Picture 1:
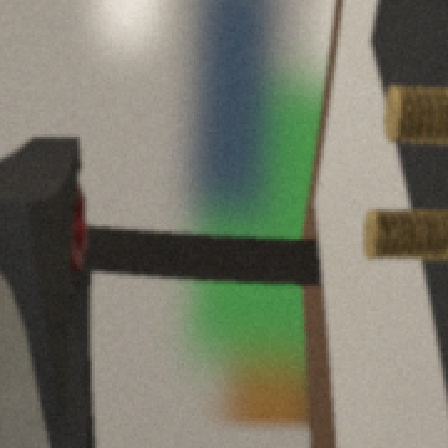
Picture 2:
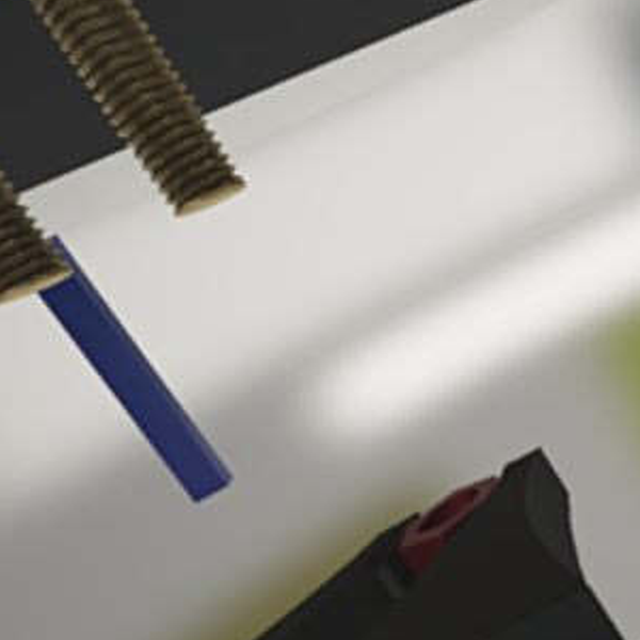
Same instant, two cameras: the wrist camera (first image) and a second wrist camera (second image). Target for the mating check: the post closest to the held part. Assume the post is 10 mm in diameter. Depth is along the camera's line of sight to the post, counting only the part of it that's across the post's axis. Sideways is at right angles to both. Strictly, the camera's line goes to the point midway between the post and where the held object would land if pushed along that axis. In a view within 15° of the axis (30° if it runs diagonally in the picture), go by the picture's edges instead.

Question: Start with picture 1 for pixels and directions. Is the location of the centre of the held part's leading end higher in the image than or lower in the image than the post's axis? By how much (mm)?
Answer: 1.4 mm lower

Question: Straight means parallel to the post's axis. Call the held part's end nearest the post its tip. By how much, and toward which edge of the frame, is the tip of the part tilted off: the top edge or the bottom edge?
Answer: 5° toward the top edge

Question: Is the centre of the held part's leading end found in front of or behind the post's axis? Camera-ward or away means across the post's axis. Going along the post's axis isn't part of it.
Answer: behind
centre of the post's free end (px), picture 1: (368, 234)
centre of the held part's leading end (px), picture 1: (79, 225)
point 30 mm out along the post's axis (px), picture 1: (205, 227)
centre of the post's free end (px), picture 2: (212, 202)
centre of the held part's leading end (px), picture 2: (448, 510)
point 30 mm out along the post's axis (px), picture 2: (338, 393)
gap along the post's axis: 54.3 mm
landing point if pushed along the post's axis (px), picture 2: (243, 189)
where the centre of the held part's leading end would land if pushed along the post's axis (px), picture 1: (363, 241)
